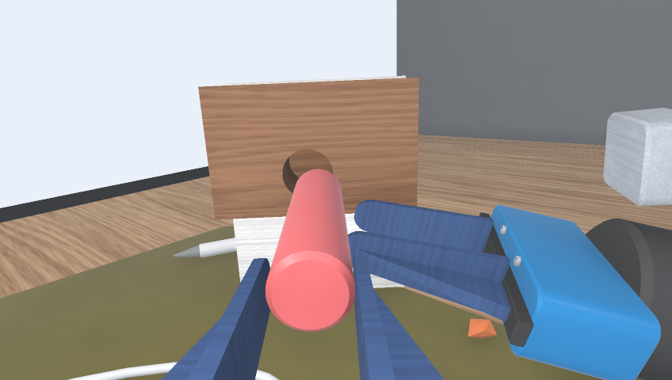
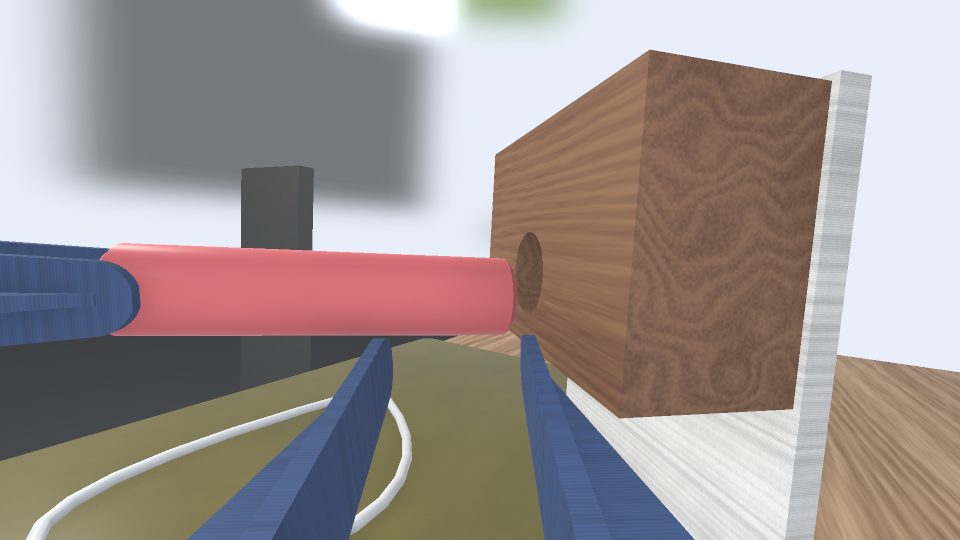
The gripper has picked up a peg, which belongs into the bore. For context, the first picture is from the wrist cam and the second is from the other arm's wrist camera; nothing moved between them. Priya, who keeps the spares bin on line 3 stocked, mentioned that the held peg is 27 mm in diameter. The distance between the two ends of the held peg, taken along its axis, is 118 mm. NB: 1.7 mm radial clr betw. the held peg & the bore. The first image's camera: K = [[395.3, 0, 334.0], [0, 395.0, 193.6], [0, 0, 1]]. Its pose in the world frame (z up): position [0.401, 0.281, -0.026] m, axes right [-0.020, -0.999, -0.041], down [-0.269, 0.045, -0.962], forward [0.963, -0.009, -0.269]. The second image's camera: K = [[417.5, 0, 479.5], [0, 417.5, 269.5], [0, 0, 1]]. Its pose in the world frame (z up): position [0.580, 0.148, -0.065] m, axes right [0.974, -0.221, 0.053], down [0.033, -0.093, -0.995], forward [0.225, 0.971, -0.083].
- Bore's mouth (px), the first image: (307, 174)
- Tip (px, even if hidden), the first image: (318, 191)
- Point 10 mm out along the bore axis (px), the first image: (306, 178)
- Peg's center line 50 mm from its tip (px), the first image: (316, 219)
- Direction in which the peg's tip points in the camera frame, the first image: [-0.02, -0.27, 0.96]
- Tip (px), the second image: (507, 296)
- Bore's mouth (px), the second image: (527, 272)
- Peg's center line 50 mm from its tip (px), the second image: (360, 293)
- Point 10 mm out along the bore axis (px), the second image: (501, 272)
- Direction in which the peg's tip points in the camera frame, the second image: [0.97, 0.03, 0.22]
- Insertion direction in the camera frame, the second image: [0.97, 0.03, 0.22]
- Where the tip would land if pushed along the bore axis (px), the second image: (531, 297)
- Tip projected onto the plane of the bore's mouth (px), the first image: (318, 187)

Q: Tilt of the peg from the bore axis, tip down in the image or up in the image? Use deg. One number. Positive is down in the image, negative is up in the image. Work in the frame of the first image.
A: 0.0

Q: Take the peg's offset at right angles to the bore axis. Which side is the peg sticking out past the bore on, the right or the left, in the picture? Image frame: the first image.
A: right

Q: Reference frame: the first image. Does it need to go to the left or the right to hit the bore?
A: left

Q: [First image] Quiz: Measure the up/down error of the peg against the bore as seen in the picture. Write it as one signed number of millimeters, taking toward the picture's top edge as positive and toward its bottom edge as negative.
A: -7.9 mm

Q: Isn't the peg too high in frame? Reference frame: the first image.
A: No

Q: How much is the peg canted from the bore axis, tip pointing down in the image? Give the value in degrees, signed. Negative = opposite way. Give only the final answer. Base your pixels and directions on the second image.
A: 0.0
